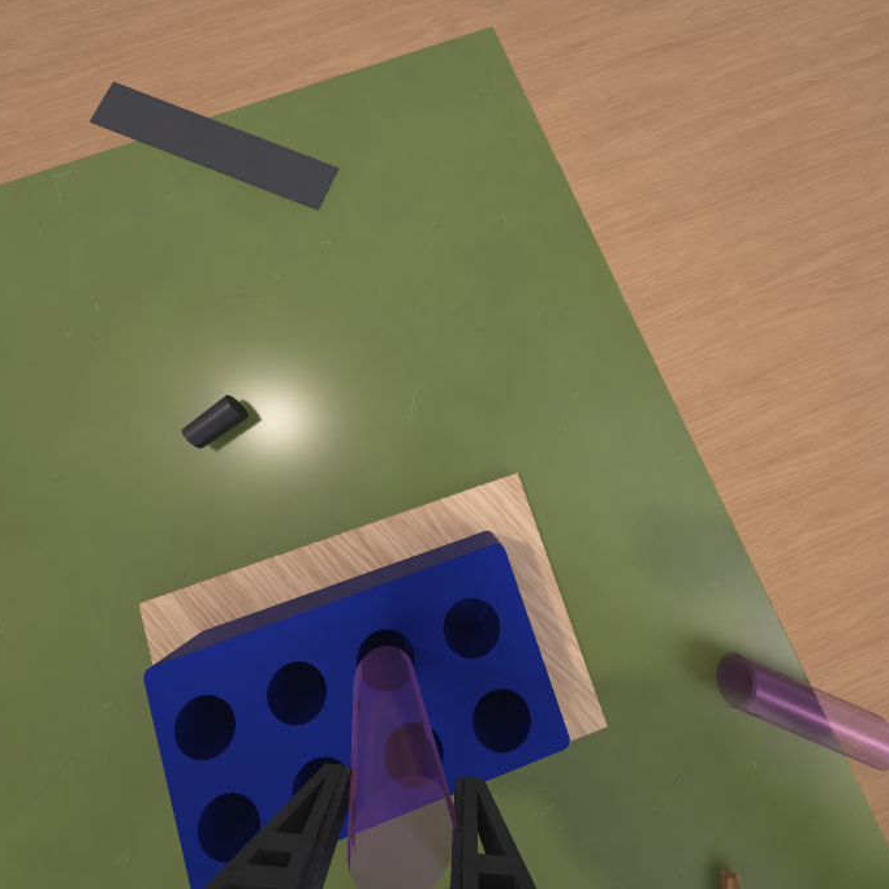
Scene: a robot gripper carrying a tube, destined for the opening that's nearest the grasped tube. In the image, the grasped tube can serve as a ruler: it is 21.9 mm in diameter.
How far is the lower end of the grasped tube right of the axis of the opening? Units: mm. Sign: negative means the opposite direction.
+1
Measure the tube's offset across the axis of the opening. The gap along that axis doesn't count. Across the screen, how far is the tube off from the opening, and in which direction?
1 mm to the right
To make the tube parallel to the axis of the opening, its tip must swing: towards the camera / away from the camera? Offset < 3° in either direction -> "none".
Towards
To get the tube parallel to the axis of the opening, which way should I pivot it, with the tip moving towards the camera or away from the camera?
Towards
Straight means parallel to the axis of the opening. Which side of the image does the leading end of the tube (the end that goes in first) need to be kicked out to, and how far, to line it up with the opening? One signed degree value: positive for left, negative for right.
-10°
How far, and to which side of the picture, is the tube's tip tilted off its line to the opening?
10° to the left
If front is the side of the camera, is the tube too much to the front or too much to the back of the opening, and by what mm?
Too much to the back, 3 mm.
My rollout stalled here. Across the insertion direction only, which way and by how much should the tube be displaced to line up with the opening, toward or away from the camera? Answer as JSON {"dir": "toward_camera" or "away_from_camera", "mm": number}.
{"dir": "toward_camera", "mm": 3}
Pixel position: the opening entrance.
(385, 660)
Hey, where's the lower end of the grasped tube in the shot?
(384, 676)
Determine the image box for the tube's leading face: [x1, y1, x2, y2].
[357, 647, 410, 706]
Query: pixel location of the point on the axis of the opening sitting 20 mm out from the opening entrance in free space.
(377, 691)
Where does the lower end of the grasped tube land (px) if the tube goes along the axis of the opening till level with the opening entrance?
(386, 669)
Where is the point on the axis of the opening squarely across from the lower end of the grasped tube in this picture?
(383, 666)
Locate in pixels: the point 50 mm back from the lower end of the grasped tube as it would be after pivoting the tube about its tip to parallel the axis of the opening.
(352, 795)
